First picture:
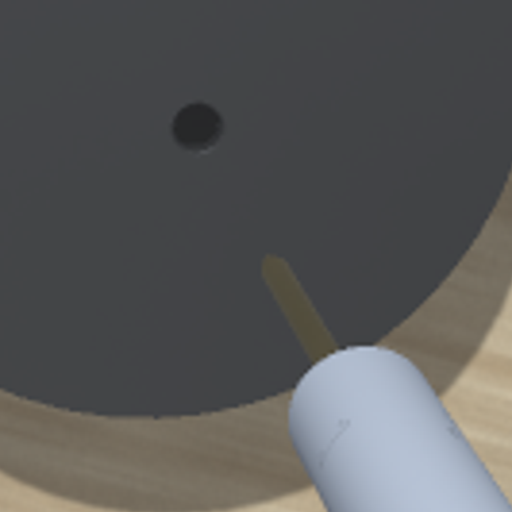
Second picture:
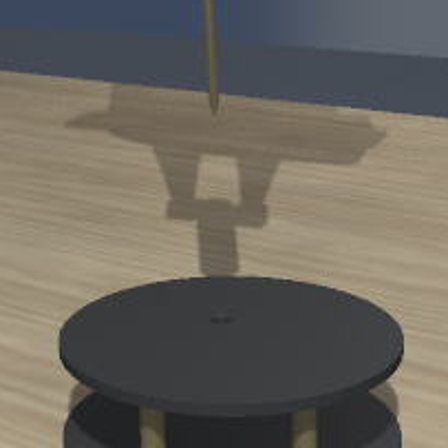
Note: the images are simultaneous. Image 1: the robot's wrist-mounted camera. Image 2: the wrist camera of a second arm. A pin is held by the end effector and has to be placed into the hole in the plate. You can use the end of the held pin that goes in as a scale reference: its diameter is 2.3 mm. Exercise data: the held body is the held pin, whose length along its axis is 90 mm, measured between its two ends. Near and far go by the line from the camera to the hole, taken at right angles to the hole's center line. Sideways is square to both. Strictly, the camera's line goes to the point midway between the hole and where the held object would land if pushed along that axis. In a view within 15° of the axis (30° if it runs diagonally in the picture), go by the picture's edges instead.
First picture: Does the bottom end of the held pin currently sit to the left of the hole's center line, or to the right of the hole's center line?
Right
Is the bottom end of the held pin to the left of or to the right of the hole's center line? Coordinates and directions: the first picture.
Right
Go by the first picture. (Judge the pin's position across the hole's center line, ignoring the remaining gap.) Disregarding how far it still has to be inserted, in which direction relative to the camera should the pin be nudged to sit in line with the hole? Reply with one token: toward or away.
away
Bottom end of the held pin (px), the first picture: (266, 256)
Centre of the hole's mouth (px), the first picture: (198, 128)
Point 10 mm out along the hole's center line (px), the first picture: (210, 156)
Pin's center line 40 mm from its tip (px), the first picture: (377, 444)
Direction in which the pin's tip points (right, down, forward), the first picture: [-0.09, -0.38, 0.92]
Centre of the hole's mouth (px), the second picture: (220, 319)
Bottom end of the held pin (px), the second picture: (214, 116)
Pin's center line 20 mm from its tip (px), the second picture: (209, 24)
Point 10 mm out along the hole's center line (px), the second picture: (220, 278)
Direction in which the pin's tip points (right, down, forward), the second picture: [0.07, 0.97, 0.21]
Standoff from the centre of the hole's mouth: 48.0 mm
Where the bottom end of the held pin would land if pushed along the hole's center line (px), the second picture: (217, 322)
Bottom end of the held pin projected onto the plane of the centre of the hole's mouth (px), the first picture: (199, 107)
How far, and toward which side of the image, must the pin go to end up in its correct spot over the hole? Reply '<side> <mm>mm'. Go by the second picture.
right 0.7mm
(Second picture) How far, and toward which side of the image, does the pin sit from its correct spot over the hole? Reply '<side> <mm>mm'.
left 0.7mm
